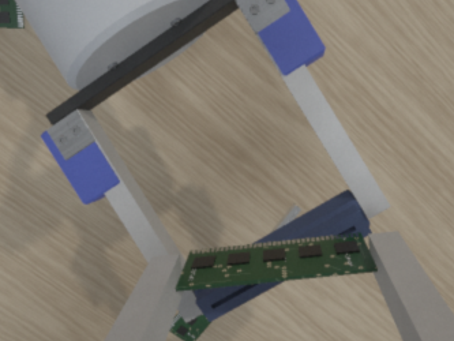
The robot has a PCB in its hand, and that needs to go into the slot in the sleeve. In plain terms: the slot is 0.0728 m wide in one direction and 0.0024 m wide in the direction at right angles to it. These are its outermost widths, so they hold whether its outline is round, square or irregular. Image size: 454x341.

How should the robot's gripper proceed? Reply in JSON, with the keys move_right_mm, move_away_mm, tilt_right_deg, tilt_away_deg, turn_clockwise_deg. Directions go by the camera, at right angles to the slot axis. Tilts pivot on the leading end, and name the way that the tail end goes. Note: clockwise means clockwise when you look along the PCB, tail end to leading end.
{"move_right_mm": 1.4, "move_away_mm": 13.8, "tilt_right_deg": 3, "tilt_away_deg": 3, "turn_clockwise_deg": -24}
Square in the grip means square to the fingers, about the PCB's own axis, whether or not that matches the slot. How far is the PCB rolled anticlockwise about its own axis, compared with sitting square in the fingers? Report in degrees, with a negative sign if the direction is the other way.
0
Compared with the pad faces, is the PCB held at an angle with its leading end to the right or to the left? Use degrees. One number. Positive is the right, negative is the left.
0
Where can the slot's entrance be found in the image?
[281, 268]
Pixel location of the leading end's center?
[274, 243]
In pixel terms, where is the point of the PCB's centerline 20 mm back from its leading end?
[274, 264]
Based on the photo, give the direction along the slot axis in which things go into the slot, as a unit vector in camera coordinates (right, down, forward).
[0.00, -0.31, 0.95]
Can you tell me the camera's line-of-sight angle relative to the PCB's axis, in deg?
24
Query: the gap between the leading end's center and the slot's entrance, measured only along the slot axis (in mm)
2.5
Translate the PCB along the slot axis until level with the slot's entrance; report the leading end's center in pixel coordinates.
[274, 240]
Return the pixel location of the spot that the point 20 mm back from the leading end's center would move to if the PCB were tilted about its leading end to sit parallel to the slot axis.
[277, 266]
